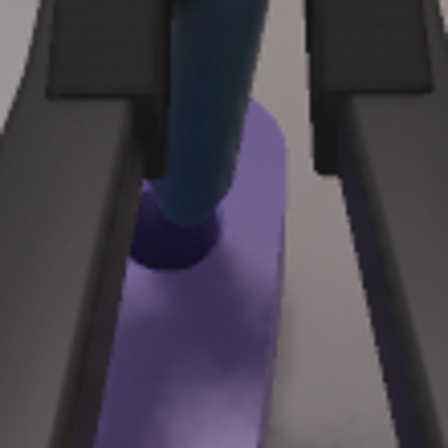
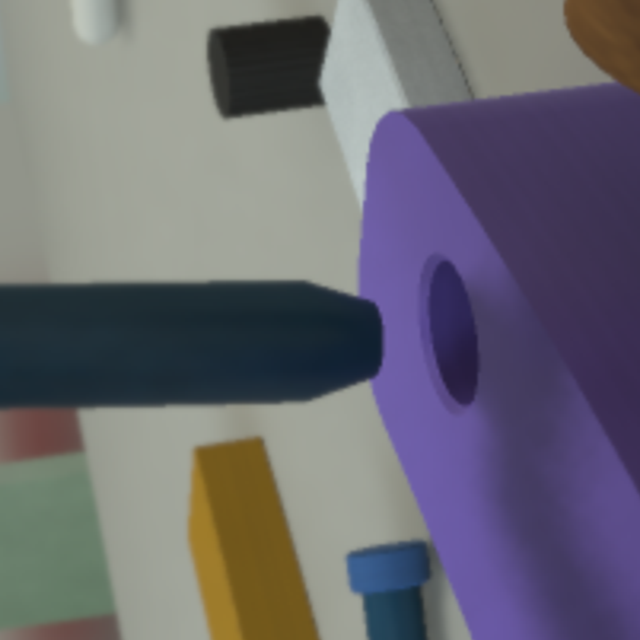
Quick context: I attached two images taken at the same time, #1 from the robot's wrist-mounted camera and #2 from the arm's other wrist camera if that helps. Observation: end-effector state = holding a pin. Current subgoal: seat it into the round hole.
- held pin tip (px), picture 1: (185, 203)
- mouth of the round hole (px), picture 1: (168, 224)
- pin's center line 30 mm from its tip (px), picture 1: (211, 45)
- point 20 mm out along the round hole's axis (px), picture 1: (160, 134)
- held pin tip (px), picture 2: (370, 339)
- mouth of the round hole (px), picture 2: (447, 334)
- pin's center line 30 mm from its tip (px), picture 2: (30, 346)
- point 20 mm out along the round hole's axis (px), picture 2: (238, 369)
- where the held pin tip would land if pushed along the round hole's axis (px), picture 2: (458, 324)
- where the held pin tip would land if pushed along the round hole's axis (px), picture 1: (188, 239)
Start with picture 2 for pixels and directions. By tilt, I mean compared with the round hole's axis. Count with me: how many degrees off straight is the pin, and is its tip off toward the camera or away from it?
3 degrees, away from the camera.
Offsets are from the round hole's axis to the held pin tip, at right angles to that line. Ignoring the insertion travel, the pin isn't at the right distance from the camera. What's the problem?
It's too close to the camera.
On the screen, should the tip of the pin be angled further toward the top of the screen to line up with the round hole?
Yes
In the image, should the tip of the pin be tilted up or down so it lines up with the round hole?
up
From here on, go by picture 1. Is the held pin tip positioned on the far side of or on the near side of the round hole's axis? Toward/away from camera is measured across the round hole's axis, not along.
near side
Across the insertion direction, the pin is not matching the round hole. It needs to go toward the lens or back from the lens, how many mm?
Back from the lens, 3 mm.
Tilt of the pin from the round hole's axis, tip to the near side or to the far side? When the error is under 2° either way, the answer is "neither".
neither
